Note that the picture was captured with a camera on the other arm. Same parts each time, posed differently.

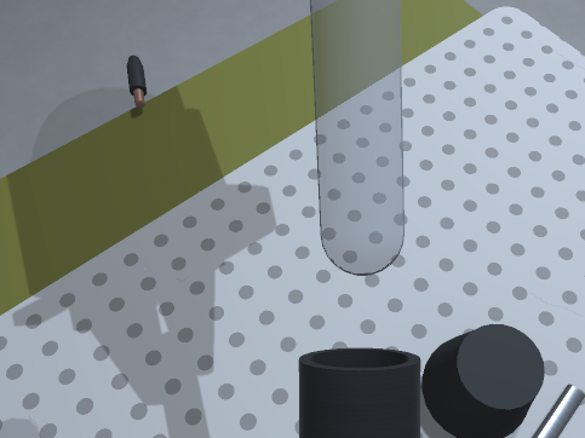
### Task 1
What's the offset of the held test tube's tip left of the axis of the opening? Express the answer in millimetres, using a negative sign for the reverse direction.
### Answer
-1

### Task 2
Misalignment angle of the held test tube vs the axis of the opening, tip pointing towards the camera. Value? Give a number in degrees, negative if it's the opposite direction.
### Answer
-6

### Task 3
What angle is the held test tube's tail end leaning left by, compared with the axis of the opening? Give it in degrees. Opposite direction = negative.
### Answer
2

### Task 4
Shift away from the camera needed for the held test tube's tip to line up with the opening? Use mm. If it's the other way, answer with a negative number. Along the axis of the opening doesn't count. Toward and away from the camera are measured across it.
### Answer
-9
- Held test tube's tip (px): (363, 274)
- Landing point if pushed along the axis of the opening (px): (363, 346)
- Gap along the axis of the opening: 11 mm

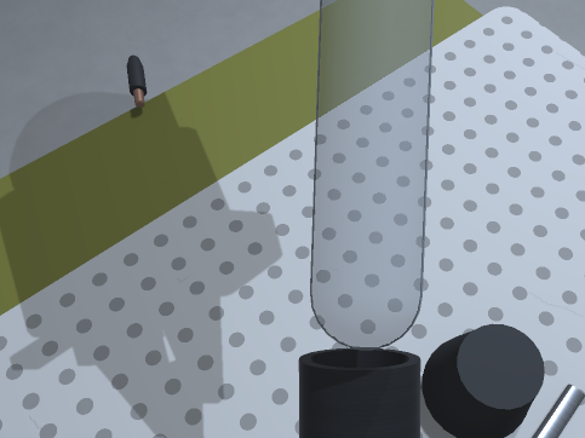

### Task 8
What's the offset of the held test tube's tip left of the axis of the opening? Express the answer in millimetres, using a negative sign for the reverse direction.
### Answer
-1

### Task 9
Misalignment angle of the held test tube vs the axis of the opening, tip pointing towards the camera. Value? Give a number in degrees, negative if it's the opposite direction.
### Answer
1

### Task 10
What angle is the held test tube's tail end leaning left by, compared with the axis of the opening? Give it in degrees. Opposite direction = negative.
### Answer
-2

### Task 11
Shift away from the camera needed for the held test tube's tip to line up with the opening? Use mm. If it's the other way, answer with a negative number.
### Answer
9
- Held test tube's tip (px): (364, 348)
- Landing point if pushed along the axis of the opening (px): (364, 373)
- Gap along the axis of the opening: 3 mm

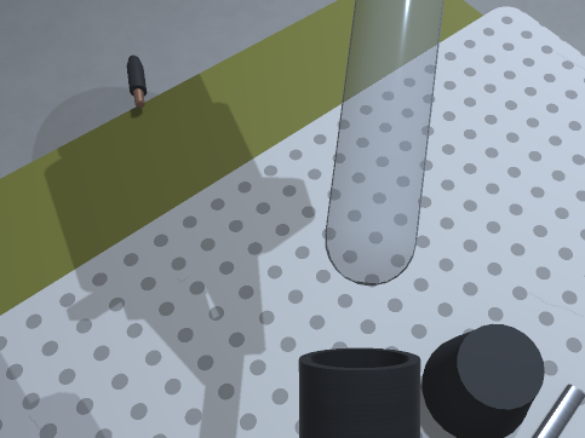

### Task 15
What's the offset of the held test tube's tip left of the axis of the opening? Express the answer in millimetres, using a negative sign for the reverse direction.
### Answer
-1

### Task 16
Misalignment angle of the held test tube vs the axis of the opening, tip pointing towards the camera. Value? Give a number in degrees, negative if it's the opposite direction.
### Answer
7

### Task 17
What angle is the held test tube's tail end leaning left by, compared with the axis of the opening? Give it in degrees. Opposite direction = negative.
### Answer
-7

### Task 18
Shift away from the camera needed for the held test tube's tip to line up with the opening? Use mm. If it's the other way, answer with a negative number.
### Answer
-2
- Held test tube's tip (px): (365, 284)
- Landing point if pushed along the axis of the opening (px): (365, 355)
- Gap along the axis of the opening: 10 mm

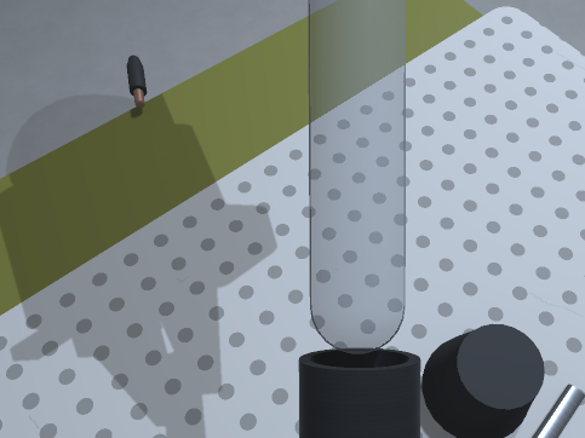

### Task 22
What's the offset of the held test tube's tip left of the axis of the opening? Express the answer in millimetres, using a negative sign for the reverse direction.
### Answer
0

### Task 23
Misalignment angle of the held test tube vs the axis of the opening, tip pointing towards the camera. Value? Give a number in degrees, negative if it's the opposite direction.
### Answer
0

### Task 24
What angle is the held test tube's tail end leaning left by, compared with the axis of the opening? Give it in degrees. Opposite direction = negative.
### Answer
0

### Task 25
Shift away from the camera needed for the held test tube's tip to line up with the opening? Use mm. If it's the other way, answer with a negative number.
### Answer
0
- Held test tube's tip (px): (357, 352)
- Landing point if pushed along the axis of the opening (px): (357, 357)
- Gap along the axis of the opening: 1 mm

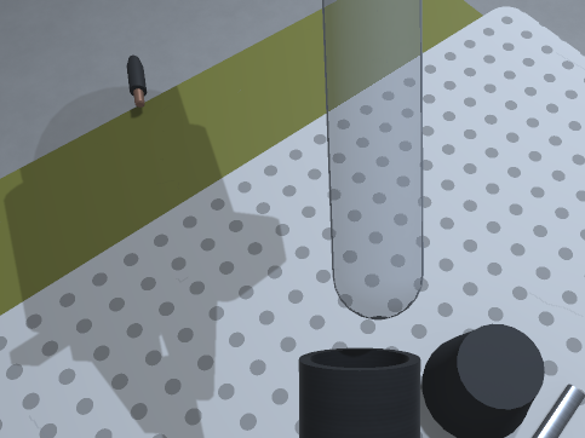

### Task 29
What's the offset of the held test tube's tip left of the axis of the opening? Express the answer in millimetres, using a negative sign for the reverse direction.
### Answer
-3

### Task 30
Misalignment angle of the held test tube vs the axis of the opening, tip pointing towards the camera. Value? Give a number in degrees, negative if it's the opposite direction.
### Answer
-7

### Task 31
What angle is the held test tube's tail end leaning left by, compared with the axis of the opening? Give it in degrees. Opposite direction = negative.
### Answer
1

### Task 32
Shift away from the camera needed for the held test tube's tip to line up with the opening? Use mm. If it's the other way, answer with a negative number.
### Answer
-4
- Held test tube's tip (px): (378, 317)
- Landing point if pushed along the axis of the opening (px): (378, 352)
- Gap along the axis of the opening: 5 mm

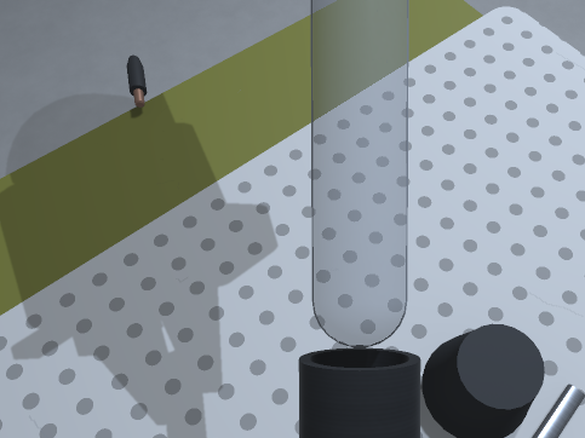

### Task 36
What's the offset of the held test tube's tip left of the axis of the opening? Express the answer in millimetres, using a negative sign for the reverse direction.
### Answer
0

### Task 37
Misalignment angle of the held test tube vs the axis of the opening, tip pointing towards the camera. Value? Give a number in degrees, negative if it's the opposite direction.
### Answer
0

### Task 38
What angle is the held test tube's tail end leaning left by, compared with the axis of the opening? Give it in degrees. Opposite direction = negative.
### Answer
0

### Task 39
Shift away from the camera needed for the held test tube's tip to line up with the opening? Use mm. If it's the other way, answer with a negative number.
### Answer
0
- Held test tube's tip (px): (359, 346)
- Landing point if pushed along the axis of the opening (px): (359, 357)
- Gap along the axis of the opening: 1 mm

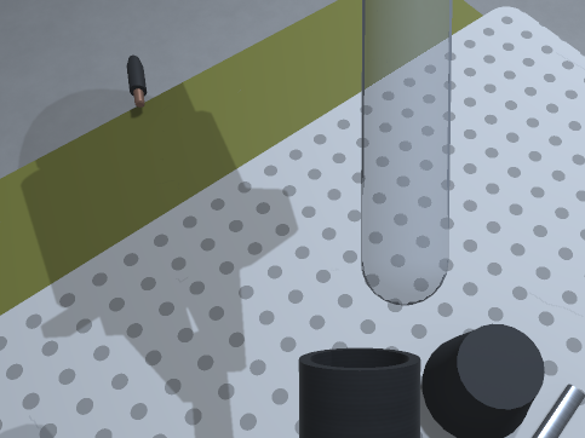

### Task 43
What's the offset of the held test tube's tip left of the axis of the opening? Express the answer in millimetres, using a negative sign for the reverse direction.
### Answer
-6

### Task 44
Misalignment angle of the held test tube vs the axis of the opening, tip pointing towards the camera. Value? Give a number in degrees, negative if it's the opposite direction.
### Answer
0

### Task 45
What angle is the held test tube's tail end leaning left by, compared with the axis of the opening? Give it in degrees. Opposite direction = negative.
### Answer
0

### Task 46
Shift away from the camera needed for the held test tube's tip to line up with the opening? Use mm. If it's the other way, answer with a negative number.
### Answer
-6
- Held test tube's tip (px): (403, 304)
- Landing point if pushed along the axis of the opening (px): (403, 350)
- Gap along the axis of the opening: 7 mm

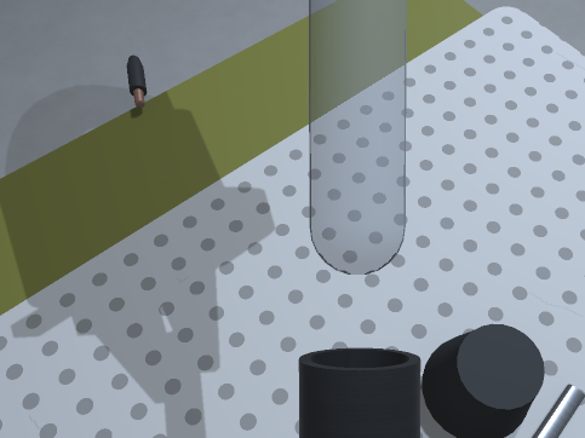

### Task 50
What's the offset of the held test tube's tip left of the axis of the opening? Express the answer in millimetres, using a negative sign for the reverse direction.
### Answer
0

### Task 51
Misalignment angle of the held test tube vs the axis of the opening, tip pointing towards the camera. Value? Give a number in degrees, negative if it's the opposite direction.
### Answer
0

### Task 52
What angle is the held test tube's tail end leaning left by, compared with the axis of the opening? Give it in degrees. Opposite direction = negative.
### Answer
0

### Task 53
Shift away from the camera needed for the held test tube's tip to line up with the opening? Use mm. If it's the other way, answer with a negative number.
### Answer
0
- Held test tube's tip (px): (357, 274)
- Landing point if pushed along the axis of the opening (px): (357, 357)
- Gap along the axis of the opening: 11 mm
